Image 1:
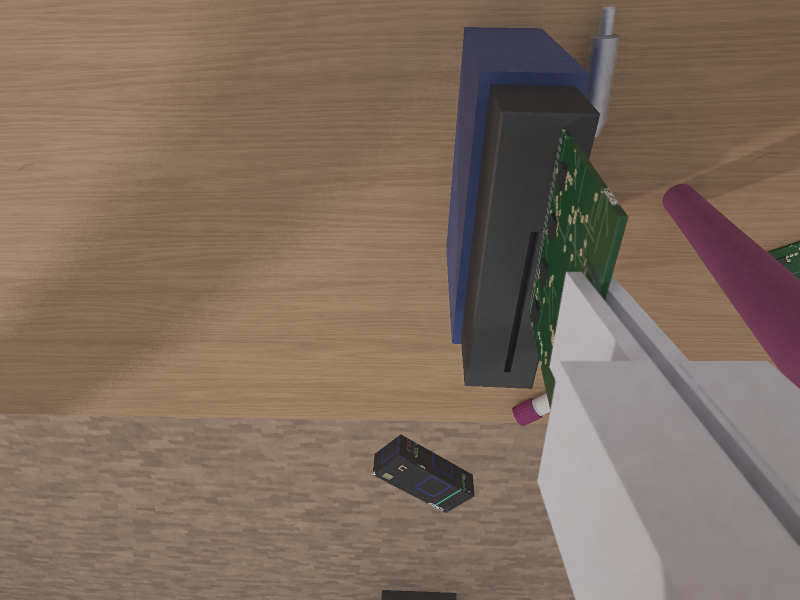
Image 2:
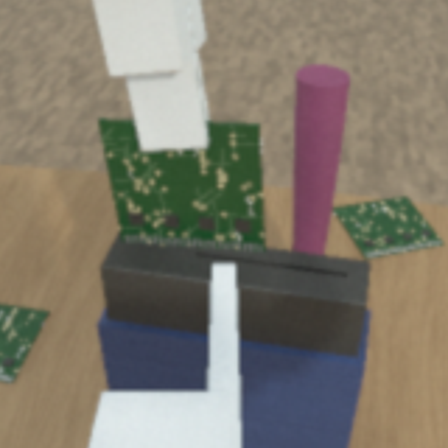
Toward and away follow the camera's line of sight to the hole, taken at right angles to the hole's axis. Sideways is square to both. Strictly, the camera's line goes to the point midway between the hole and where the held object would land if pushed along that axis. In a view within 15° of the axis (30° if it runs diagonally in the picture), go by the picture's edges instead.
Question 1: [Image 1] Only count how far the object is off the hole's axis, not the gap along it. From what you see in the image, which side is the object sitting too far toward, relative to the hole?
The right
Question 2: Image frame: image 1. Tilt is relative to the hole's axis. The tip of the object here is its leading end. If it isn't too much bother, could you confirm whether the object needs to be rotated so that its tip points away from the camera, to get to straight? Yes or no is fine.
No
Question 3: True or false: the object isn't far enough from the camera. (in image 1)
True
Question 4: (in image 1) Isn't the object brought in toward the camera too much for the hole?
Yes
